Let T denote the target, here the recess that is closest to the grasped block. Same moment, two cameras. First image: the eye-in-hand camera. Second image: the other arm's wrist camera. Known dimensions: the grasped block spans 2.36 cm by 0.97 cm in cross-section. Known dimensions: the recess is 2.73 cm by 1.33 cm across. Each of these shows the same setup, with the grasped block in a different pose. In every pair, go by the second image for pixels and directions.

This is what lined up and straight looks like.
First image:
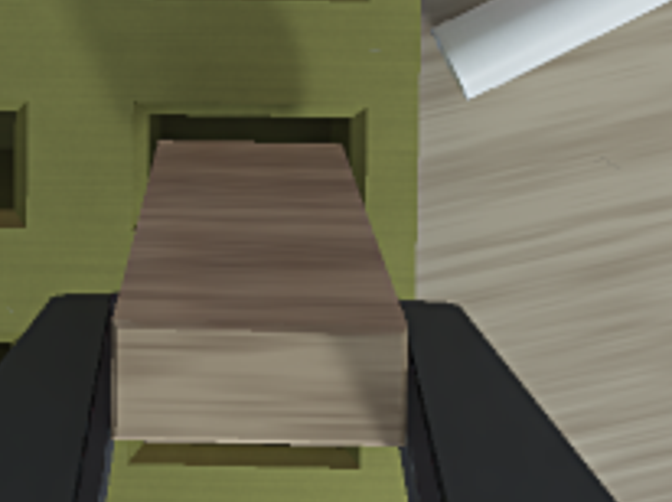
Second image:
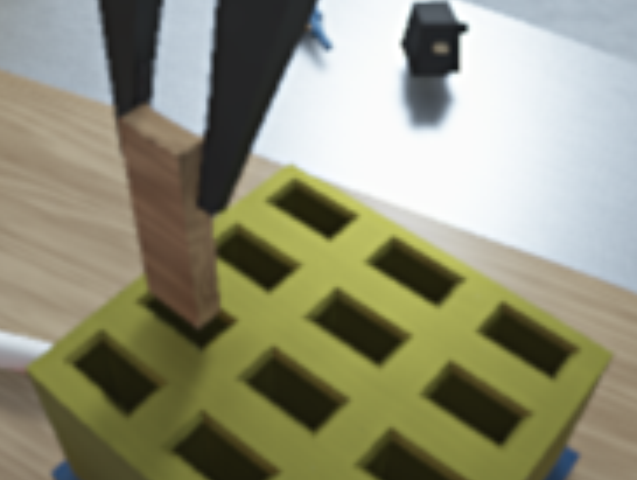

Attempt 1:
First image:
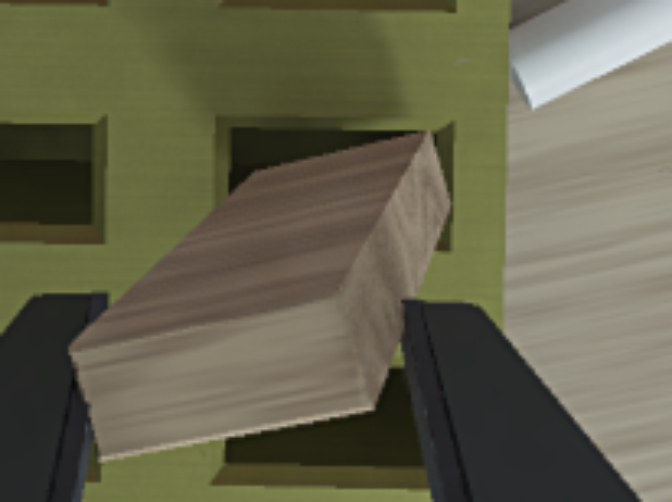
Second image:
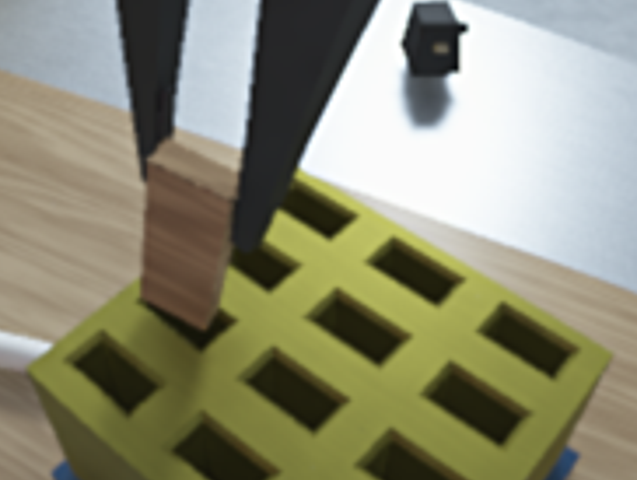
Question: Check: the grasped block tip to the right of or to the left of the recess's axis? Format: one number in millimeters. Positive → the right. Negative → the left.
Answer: -1.5

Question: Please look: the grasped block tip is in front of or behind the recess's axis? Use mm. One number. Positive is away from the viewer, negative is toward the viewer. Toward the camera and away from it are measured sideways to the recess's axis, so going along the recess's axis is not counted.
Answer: +1.5

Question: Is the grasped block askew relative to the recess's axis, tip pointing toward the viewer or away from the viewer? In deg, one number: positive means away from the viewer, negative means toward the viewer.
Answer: +12

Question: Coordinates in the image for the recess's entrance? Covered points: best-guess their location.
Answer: (185, 311)

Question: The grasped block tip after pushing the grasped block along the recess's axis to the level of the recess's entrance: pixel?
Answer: (180, 308)

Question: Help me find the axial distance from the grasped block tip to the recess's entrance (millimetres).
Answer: 3.1 mm

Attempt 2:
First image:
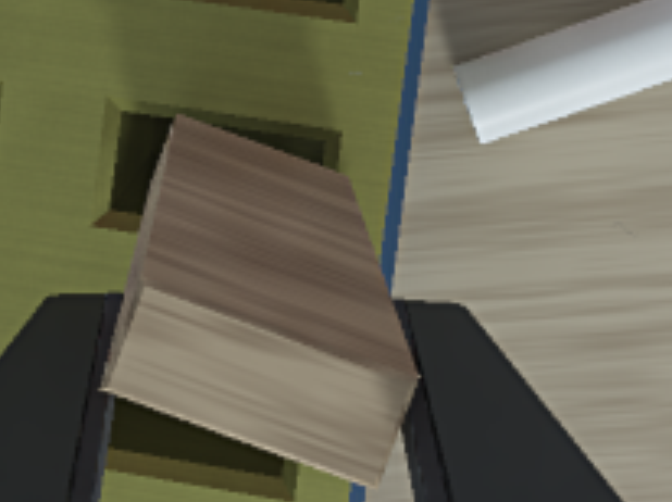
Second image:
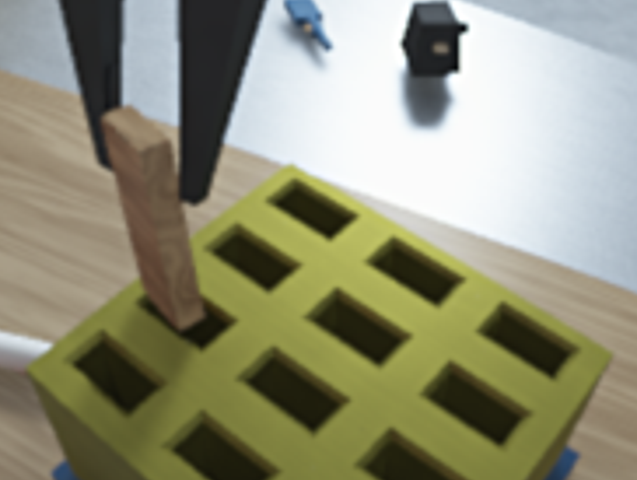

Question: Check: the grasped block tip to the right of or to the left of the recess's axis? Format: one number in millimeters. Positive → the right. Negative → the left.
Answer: -3.5

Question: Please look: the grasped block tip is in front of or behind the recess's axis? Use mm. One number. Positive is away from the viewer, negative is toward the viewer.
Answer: +3.1

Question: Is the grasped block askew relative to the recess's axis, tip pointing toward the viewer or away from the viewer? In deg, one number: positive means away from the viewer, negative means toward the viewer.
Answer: -5

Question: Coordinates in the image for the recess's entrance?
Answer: (185, 311)

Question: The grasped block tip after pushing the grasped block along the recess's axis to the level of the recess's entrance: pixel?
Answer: (173, 305)

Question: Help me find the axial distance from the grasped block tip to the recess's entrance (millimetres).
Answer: 1.2 mm

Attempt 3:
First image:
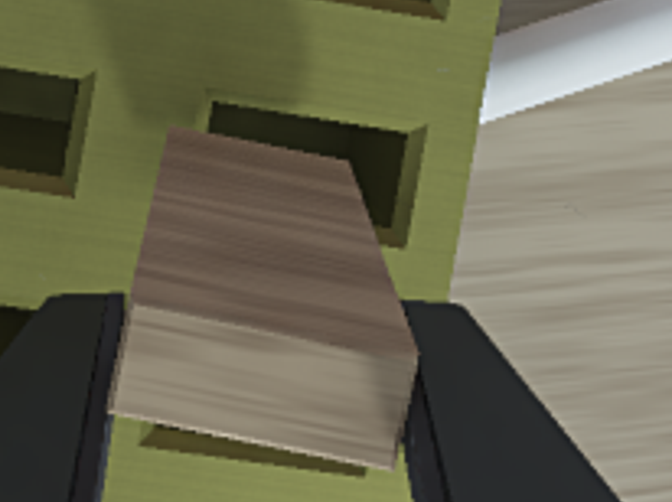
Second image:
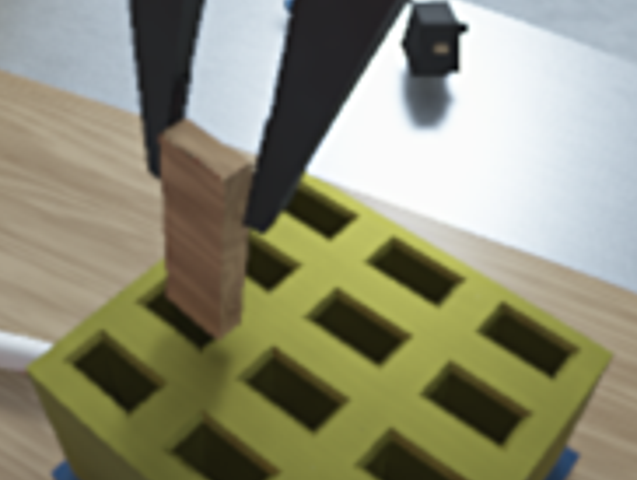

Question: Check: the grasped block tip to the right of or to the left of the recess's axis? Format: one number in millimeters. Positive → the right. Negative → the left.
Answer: +5.7

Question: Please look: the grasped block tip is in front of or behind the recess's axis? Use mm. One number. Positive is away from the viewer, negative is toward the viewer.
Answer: -5.3

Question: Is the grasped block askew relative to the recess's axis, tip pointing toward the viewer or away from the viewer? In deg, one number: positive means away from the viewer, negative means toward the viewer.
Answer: +4

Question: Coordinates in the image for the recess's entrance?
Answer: (185, 311)

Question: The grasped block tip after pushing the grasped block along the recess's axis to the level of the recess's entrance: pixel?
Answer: (205, 321)

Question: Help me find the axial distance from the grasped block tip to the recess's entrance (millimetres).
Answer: 5.9 mm
